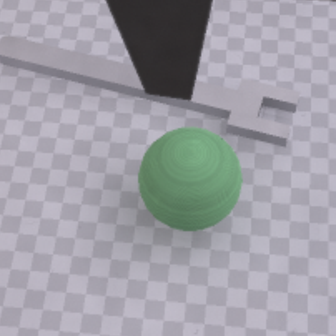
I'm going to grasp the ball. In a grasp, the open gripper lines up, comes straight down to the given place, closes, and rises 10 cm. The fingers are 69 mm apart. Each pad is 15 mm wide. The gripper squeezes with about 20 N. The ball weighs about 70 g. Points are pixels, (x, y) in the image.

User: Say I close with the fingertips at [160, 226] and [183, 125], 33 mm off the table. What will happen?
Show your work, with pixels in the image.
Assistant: Way in: clear.
The fingers overlap it by 28 mm from their tips.
Width at the pads: 59 mm
Once gripped, the pads press on it about 15° from head-on.
Weight: about 70 g
Center of mass: [190, 179], 11 mm horizontally from the middle of where it's gripped
The pads can hold that.
Answer: It's held firmly, and lifts cleanly.
